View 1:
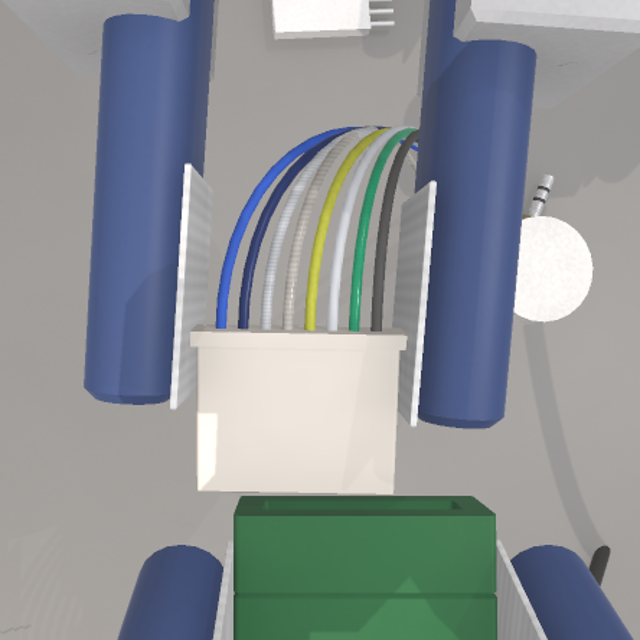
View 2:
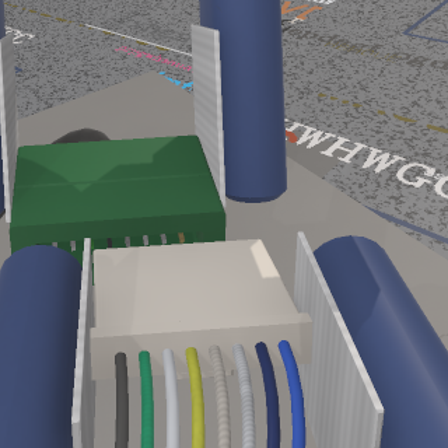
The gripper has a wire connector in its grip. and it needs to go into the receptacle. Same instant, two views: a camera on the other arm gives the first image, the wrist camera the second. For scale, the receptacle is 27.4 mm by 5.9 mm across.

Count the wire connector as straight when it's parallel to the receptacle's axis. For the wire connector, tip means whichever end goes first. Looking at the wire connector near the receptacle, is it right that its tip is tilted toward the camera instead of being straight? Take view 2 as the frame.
No

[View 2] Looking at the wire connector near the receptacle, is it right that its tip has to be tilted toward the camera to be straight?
Yes

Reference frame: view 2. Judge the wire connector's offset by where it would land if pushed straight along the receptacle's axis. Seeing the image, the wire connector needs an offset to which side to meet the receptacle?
The left

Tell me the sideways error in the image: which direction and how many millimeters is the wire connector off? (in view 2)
Right, 9.1 mm
